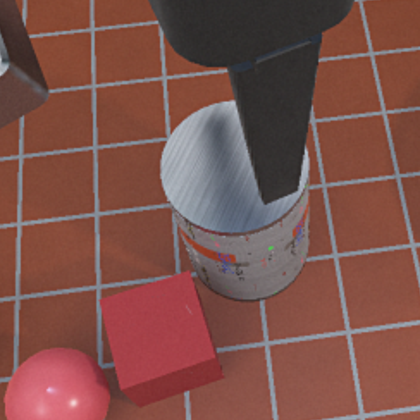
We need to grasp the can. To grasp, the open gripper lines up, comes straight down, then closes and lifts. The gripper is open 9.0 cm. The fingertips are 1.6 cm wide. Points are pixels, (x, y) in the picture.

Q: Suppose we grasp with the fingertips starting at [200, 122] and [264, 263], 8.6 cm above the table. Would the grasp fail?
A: No.
